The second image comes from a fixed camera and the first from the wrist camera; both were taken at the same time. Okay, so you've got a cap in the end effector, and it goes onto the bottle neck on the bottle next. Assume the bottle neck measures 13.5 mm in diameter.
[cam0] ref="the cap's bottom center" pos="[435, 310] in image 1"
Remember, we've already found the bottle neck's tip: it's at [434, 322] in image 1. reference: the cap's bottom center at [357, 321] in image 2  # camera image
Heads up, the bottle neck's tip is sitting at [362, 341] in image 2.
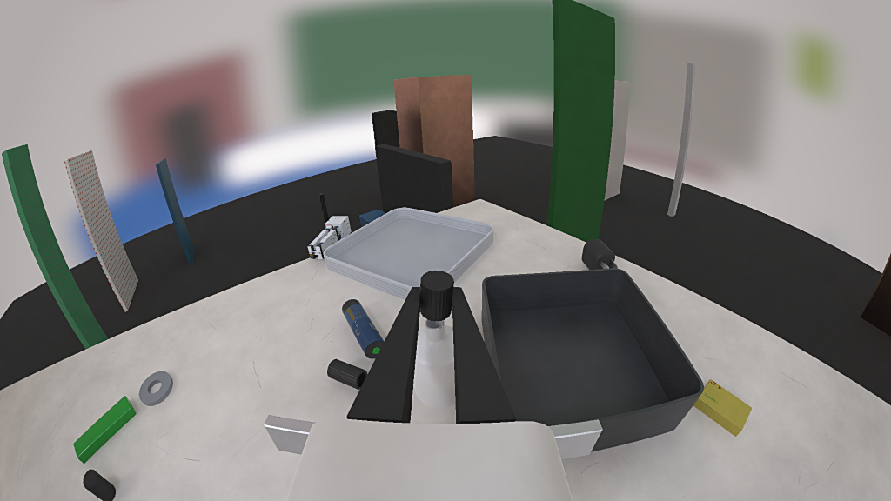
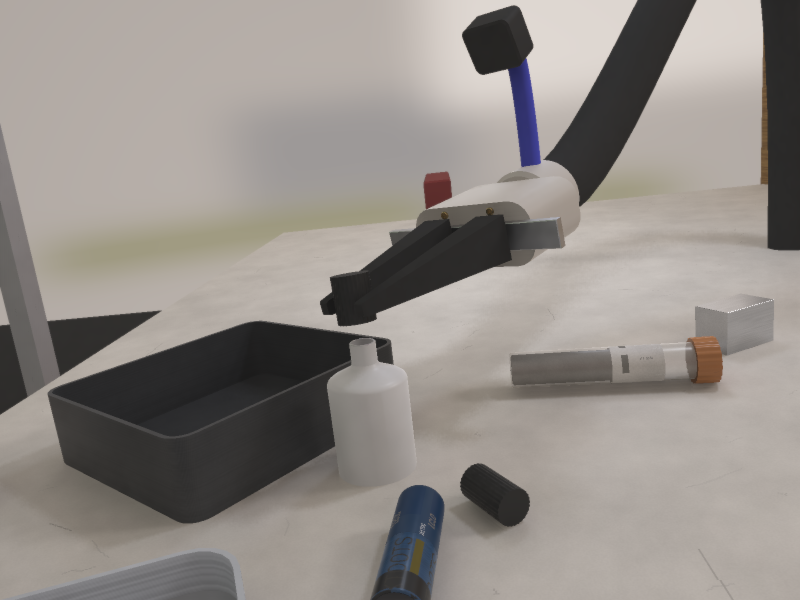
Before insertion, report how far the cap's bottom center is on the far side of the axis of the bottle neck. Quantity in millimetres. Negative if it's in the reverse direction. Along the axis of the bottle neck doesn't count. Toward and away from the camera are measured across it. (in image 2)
+1.1
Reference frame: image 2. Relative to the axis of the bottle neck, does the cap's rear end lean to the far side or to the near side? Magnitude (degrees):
far side, 6 degrees
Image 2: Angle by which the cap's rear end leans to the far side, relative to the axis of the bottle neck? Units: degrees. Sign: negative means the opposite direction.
+6
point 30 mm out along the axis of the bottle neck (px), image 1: [431, 286]
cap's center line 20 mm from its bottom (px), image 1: [437, 286]
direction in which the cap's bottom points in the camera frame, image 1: [-0.06, 0.84, 0.53]
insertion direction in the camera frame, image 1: [0.05, 0.87, 0.49]
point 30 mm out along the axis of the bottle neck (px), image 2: [355, 285]
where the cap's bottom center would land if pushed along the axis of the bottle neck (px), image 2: [360, 341]
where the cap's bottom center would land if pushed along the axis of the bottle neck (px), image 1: [436, 322]
